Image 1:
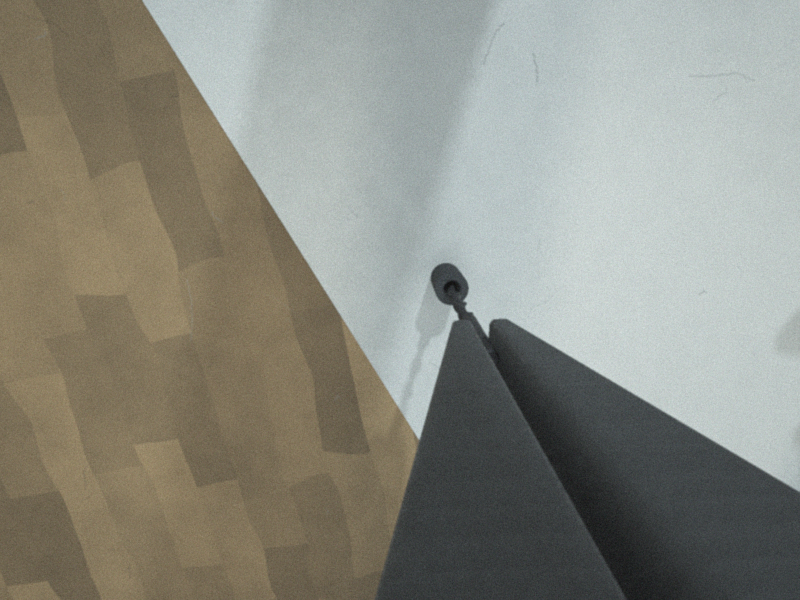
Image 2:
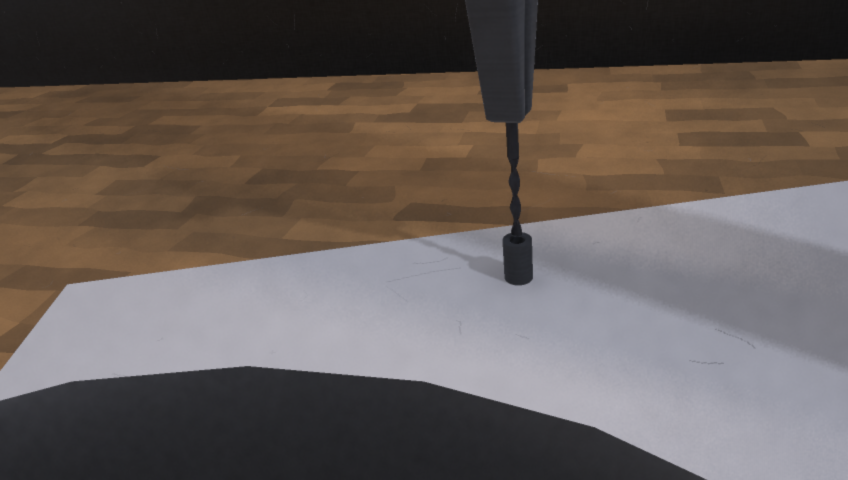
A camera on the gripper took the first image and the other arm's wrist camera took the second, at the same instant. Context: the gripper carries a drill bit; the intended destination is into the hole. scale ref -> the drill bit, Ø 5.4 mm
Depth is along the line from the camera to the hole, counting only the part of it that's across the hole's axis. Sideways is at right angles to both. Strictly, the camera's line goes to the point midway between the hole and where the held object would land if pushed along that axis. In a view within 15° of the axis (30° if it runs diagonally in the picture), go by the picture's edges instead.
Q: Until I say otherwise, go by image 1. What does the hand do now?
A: It's lined up and straight, so guide it straight in.
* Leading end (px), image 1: [452, 291]
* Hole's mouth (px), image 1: [451, 289]
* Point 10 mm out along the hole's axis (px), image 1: [455, 295]
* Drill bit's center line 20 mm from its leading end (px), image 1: [459, 304]
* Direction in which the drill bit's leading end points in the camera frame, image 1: [-0.02, -0.26, 0.97]
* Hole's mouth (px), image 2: [517, 239]
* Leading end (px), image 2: [516, 234]
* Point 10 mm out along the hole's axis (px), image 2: [516, 221]
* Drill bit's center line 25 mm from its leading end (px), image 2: [514, 188]
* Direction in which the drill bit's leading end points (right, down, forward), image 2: [0.11, 0.86, 0.50]
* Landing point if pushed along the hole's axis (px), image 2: [516, 239]
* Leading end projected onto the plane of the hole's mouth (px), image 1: [451, 289]
